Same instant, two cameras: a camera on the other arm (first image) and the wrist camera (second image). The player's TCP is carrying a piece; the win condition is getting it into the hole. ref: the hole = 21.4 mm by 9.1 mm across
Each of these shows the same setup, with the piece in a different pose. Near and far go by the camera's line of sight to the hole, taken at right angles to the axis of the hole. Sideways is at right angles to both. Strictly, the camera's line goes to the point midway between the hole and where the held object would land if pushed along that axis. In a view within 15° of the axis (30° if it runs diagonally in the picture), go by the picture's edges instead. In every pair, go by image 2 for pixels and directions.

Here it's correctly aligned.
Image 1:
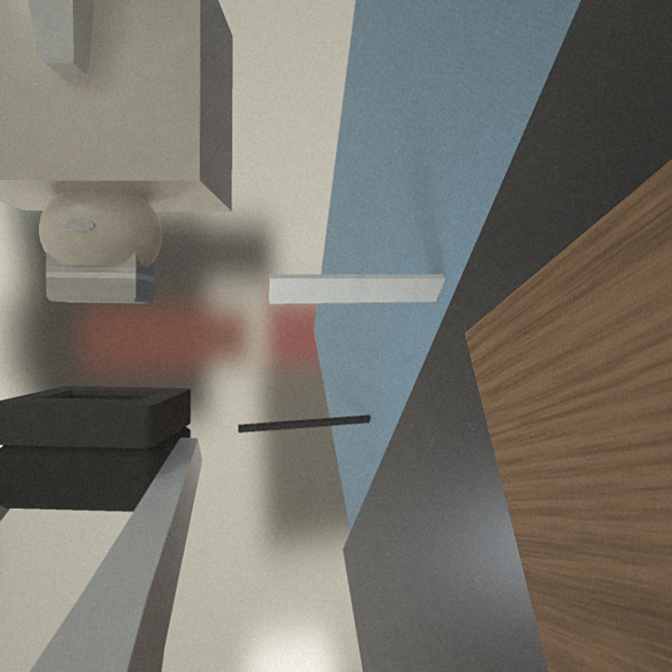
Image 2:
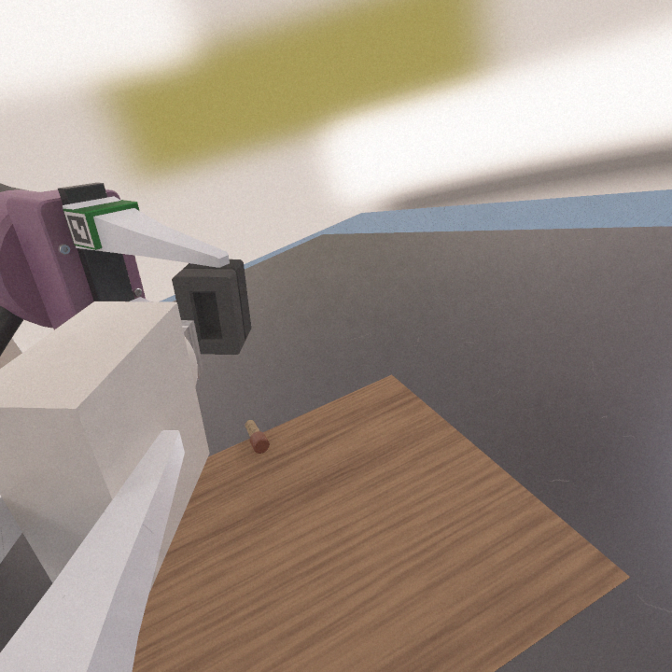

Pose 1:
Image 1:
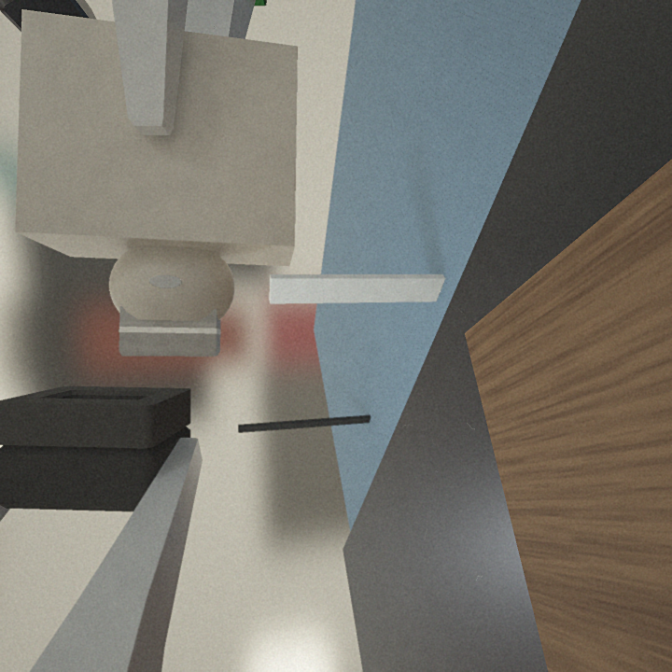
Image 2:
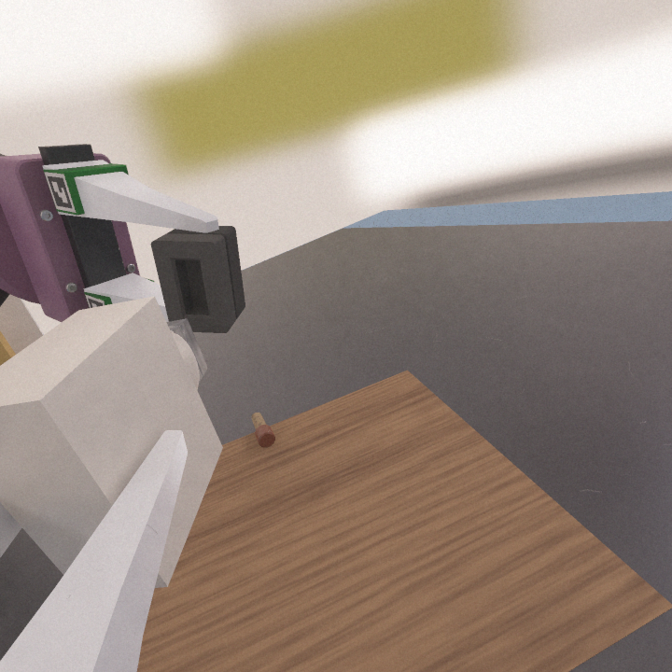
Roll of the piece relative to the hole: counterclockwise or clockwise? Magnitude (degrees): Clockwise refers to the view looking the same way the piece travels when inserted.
11° counterclockwise
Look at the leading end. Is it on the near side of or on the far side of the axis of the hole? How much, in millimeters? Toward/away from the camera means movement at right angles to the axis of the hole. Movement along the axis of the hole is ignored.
12.8 mm to the far side
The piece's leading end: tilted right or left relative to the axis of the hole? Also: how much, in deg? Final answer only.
2° left
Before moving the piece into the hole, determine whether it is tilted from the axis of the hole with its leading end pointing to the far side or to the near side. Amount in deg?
2° to the far side
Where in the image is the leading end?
(187, 344)

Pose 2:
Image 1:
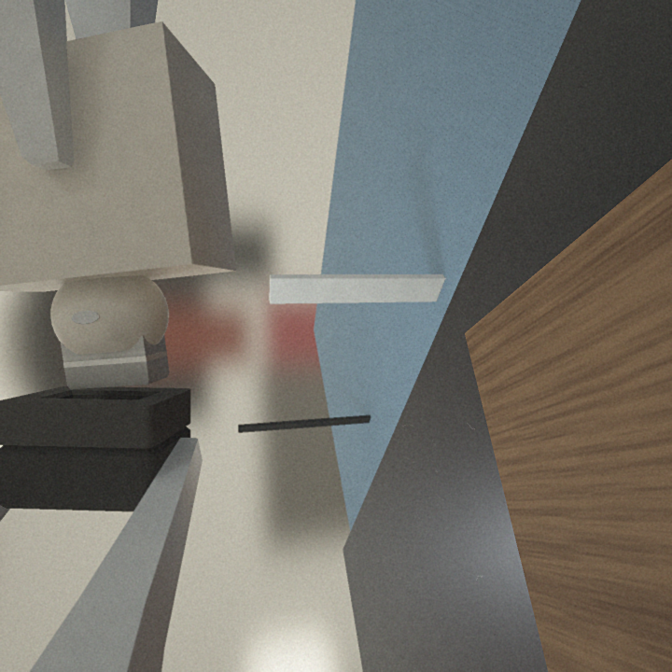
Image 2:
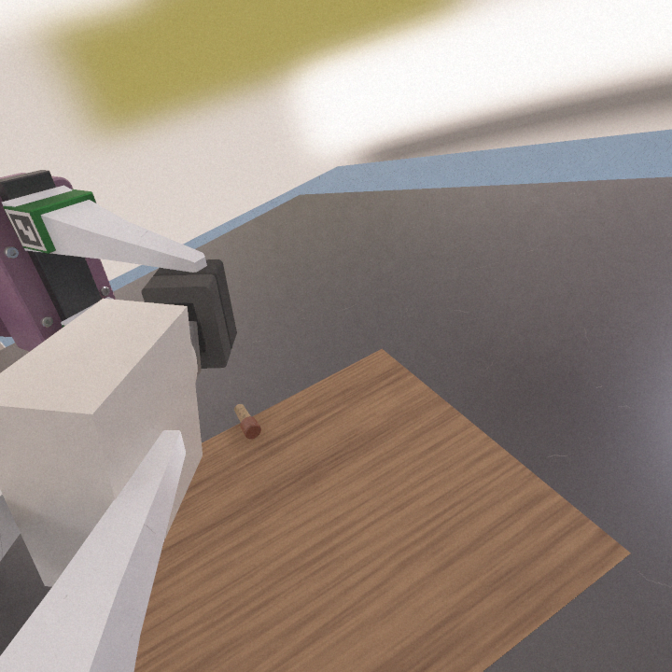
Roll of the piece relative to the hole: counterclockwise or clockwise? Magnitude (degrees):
6° clockwise
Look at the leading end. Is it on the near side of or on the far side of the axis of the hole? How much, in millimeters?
3.5 mm to the far side
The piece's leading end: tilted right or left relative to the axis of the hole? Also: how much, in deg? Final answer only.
6° right
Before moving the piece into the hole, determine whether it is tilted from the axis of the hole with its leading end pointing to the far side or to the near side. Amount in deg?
3° to the far side
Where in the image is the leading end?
(187, 344)

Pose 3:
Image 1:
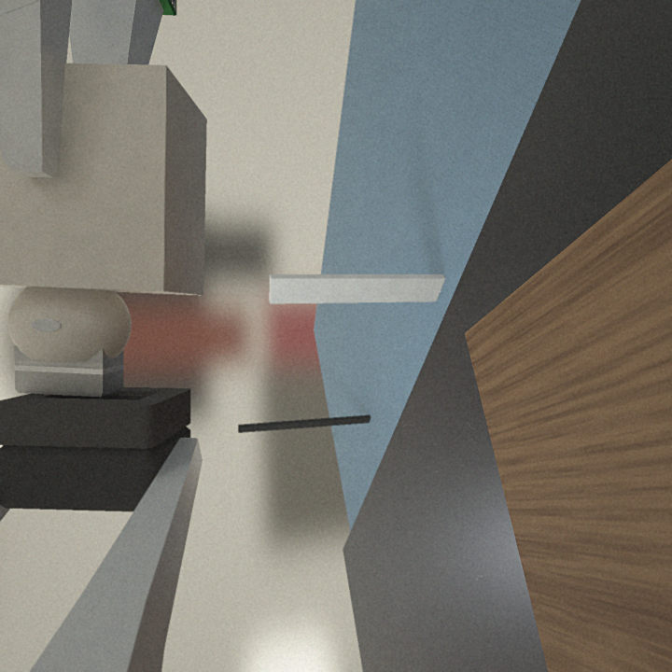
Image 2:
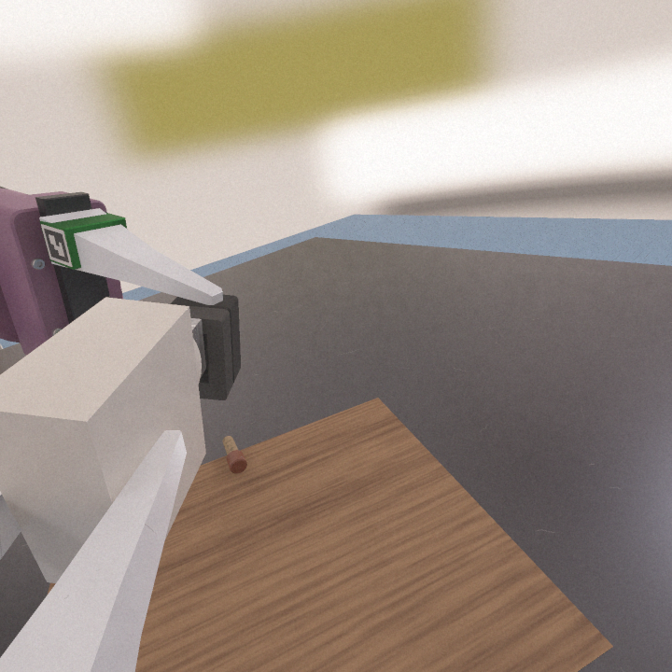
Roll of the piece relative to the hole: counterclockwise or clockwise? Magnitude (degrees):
0°
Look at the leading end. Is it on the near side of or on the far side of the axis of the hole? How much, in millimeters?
7.1 mm to the near side
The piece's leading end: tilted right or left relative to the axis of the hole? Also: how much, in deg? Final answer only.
1° right
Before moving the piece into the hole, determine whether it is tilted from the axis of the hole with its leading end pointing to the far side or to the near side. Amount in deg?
2° to the near side
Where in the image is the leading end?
(192, 342)

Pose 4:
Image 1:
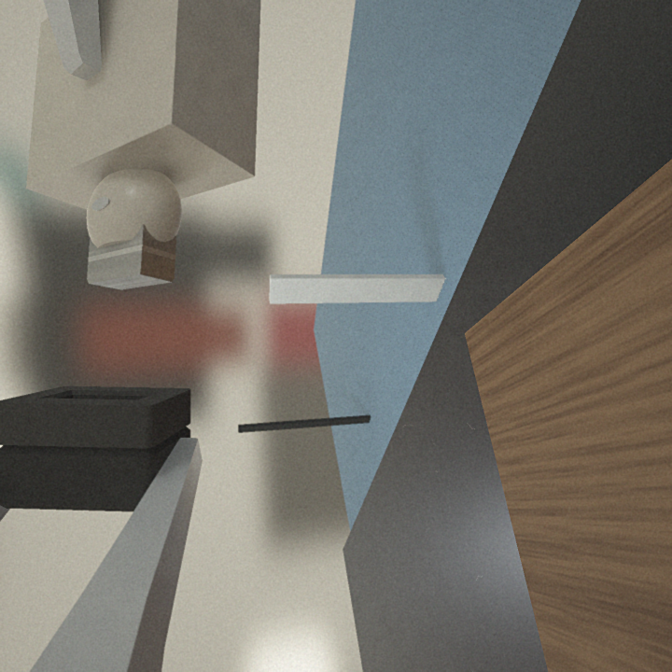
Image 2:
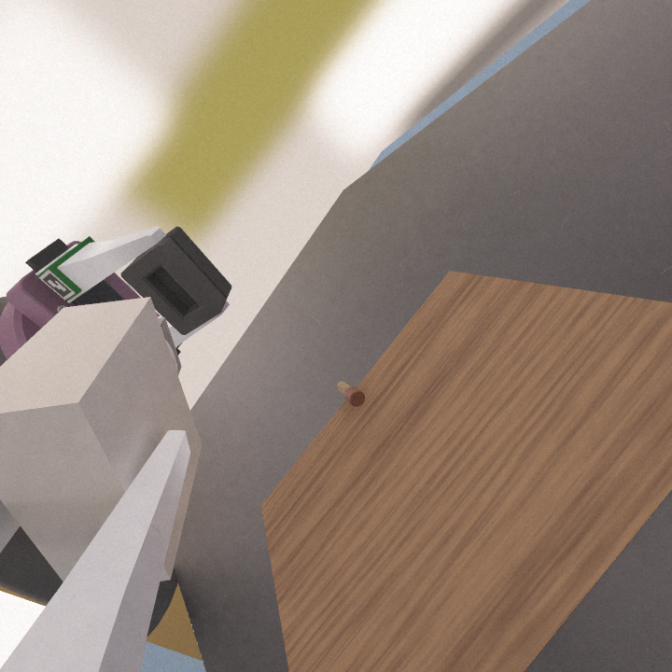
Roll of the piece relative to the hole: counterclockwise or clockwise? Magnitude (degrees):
28° clockwise
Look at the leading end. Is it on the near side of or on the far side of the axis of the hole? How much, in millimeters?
2.5 mm to the far side
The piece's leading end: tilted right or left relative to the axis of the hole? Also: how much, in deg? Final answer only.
2° left
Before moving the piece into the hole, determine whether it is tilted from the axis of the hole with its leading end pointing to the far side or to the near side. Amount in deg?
7° to the far side
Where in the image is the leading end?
(161, 343)

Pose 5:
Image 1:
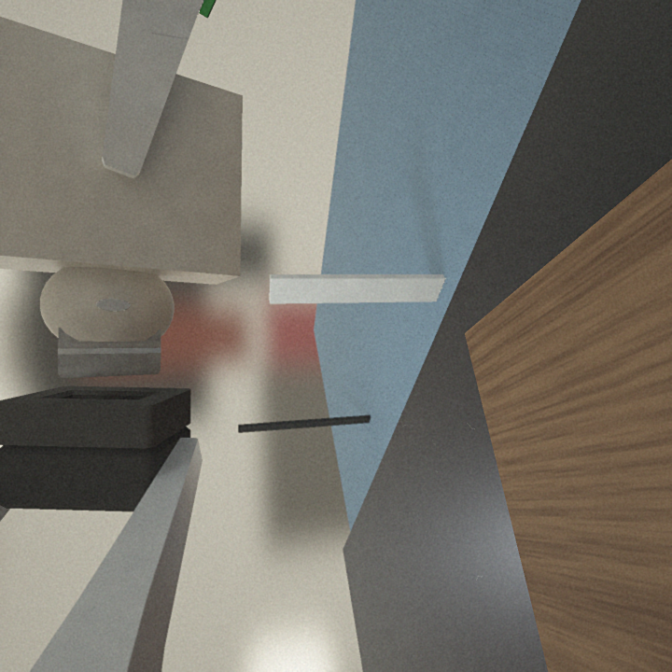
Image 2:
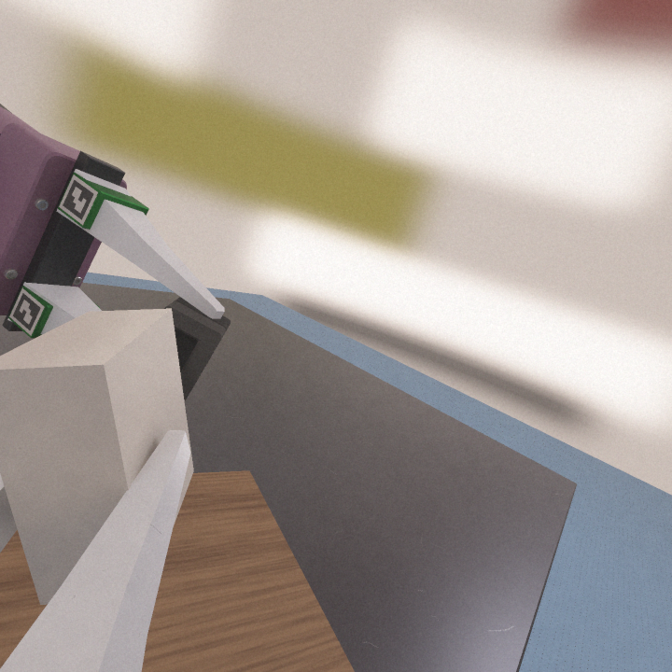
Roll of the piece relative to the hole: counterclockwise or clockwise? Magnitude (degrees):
33° counterclockwise
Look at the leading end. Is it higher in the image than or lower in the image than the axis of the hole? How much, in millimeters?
1.8 mm lower
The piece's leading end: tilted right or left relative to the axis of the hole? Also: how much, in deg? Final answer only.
1° left
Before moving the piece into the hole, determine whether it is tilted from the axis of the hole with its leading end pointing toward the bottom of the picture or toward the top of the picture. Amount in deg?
1° up
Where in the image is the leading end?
(168, 367)
